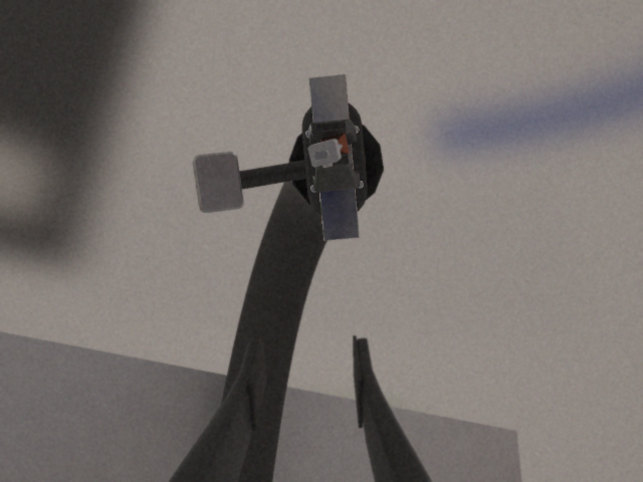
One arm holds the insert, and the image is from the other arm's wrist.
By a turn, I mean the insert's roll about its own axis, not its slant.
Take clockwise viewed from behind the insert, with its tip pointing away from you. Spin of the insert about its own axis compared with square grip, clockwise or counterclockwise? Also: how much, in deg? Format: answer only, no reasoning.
8.1° clockwise

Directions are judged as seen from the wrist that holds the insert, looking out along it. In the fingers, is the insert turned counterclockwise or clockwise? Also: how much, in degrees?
8.1° clockwise
